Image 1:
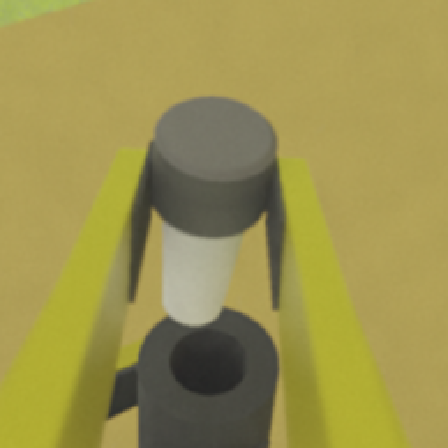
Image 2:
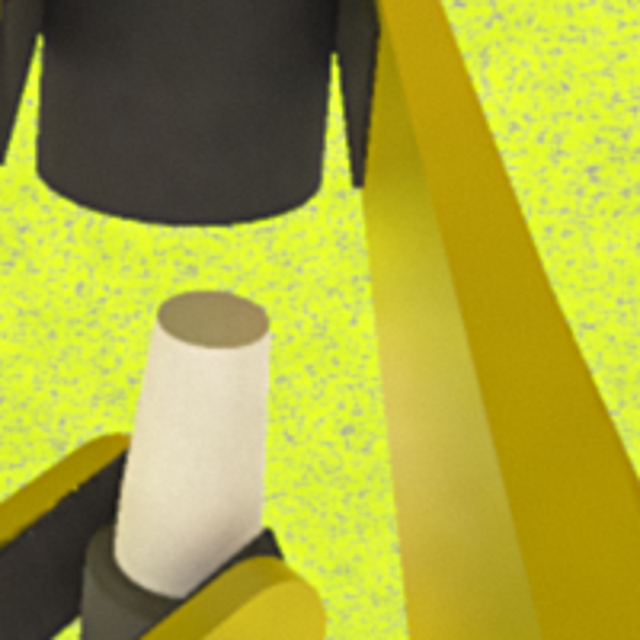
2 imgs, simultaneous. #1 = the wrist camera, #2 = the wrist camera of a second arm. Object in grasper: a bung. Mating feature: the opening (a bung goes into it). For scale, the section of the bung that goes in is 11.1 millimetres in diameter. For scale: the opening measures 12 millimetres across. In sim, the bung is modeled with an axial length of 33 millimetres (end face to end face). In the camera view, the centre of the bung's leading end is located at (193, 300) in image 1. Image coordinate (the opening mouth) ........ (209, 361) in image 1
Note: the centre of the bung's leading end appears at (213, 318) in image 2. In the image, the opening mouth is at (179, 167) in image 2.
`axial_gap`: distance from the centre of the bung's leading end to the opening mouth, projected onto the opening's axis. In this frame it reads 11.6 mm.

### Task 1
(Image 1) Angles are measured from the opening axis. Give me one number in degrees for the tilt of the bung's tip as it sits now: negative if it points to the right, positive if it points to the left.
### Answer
+4°

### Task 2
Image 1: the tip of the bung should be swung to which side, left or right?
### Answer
right

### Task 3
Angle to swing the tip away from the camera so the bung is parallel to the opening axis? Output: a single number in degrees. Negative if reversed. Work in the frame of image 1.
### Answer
0

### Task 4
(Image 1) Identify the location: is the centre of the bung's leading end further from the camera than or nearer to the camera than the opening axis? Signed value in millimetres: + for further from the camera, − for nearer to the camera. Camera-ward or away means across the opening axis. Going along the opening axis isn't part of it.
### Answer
+2.1
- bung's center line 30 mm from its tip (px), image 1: (215, 148)
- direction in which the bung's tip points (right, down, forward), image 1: [-0.14, 0.75, 0.65]
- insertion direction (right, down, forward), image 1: [-0.07, 0.75, 0.66]
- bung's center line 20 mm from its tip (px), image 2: (187, 542)
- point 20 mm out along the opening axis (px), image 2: (161, 408)
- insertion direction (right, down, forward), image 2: [0.09, -0.97, -0.24]
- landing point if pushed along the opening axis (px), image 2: (224, 176)
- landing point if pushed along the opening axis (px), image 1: (190, 349)

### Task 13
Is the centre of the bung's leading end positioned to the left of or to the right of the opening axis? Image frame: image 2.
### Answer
right
